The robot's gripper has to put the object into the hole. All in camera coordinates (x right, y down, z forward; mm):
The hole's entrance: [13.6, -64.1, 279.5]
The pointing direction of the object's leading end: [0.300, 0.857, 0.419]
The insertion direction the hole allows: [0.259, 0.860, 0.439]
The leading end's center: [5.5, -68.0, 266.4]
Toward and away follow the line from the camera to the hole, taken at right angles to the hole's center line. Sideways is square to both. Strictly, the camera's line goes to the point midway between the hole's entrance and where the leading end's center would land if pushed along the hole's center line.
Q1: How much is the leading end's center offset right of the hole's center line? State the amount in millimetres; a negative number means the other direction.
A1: -5.6
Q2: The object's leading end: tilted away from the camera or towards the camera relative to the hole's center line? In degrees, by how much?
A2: Towards, 1 degree
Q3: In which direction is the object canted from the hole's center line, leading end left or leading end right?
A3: Right
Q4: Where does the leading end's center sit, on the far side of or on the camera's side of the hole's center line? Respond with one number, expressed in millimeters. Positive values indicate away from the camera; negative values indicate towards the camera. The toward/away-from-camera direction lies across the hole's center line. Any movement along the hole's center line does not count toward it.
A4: -9.7
